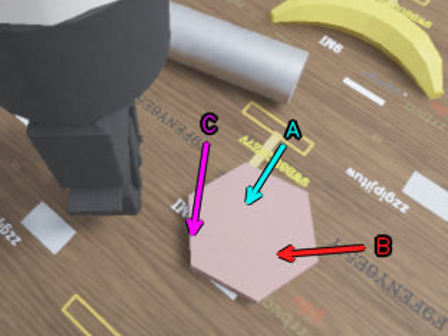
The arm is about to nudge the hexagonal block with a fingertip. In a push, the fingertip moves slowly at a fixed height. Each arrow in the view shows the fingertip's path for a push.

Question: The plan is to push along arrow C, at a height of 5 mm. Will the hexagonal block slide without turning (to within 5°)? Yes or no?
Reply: No
